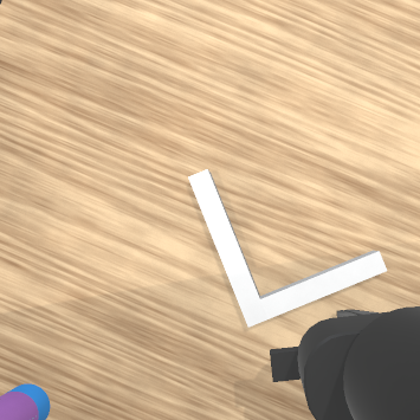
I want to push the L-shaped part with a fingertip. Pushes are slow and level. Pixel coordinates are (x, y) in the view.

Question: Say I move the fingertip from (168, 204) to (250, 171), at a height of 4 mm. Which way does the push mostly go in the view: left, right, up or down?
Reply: right

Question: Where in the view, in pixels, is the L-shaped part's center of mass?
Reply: (270, 263)

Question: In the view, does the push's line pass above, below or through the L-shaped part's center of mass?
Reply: Above it

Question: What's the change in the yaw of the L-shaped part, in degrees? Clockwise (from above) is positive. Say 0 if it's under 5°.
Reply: 29
